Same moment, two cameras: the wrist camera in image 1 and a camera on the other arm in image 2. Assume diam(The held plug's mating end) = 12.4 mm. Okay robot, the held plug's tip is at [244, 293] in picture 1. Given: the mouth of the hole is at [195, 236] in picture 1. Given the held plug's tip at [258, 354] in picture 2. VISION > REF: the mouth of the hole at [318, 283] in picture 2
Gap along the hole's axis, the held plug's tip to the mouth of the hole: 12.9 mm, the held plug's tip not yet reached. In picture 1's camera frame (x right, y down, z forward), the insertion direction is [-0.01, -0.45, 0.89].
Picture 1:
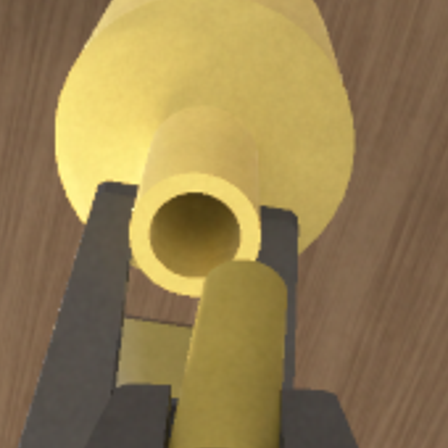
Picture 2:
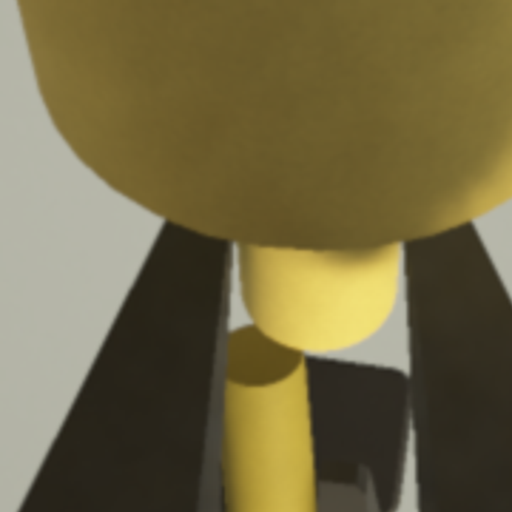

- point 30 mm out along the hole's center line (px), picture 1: [185, 324]
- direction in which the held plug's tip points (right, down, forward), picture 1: [0.07, -0.66, 0.75]
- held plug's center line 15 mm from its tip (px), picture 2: [265, 434]
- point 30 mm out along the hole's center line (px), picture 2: [317, 404]
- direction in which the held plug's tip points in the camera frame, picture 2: [-0.03, -0.83, -0.55]
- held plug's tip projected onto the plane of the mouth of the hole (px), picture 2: [254, 298]
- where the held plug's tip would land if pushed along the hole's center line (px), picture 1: [244, 258]
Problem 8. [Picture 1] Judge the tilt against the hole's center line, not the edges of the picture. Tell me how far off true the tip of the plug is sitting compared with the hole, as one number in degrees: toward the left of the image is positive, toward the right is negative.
-4°
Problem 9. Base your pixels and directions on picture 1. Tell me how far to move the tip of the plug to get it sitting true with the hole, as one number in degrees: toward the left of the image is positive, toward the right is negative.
4°
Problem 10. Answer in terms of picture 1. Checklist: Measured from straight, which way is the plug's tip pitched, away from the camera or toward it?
The tip is pitched 15° toward the camera.
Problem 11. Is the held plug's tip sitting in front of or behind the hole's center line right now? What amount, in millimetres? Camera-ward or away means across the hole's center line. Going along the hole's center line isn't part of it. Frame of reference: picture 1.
behind, 3.0 mm
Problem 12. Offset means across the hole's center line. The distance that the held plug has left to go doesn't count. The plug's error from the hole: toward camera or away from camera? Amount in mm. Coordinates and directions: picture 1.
Away from camera, 3.0 mm.
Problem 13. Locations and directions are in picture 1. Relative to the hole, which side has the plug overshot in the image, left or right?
Right
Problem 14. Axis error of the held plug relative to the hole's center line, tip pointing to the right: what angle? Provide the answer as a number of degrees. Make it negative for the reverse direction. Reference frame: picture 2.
-1
